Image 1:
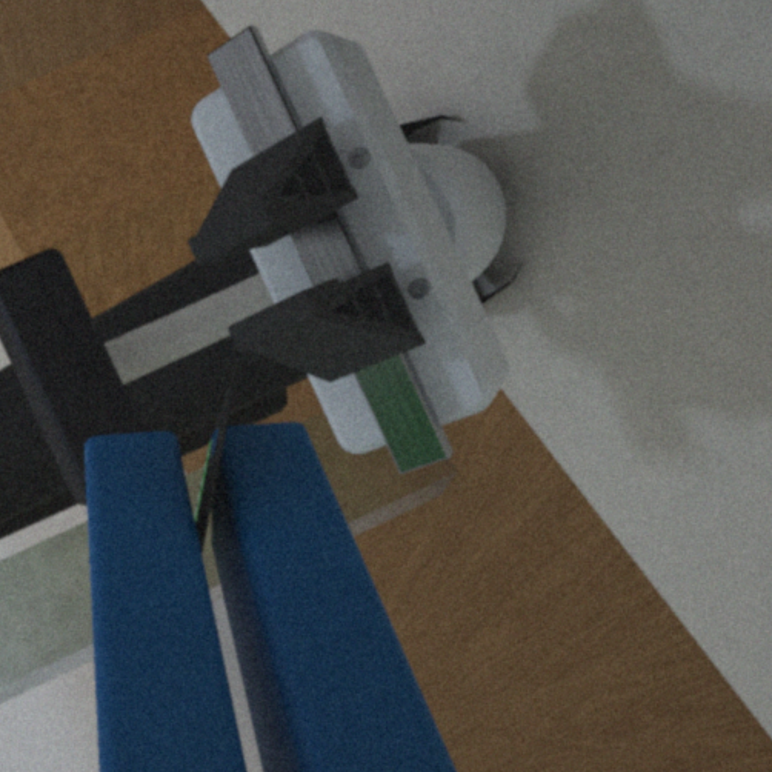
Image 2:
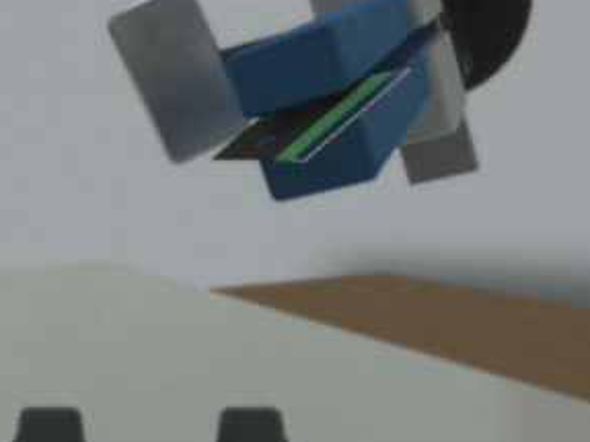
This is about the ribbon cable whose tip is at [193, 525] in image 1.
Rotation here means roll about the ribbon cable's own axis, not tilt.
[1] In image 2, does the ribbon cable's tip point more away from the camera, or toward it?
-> Toward
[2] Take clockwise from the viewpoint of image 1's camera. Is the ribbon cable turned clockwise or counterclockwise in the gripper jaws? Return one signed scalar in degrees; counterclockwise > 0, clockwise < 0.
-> -16.4
